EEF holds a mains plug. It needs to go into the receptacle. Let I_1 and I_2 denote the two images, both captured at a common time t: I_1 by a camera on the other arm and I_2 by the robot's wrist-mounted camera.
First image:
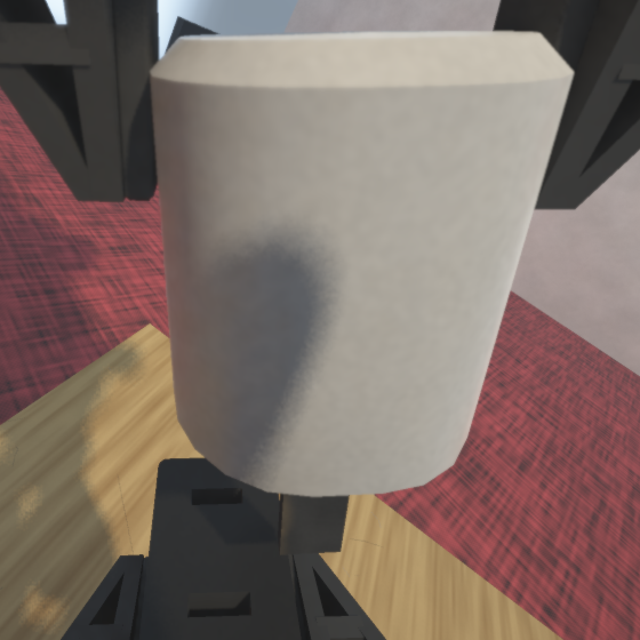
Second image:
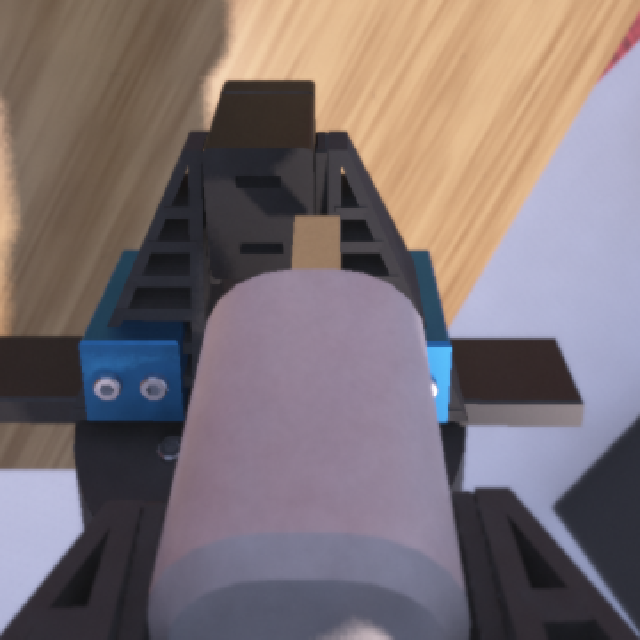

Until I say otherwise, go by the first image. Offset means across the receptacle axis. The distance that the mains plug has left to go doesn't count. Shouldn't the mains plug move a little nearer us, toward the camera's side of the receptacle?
Yes
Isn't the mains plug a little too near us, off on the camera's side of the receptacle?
No
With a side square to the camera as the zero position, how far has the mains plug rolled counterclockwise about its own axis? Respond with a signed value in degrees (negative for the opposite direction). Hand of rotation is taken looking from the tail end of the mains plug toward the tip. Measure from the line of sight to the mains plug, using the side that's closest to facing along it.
15
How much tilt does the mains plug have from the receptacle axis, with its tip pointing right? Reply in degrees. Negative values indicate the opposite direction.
0
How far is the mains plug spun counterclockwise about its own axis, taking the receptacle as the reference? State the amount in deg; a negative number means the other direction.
1
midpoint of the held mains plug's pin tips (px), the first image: [296, 490]
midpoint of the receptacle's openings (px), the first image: [217, 544]
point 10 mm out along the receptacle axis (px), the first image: [216, 490]
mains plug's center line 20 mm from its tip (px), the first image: [307, 355]
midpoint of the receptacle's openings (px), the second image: [259, 216]
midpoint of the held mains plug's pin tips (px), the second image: [318, 254]
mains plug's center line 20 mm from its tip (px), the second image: [315, 369]
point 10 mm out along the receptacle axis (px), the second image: [253, 259]
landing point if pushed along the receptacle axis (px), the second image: [318, 215]
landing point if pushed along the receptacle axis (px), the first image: [292, 540]
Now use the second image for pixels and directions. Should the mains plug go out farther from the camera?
Yes
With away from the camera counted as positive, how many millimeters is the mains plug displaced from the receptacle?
-1.1 mm
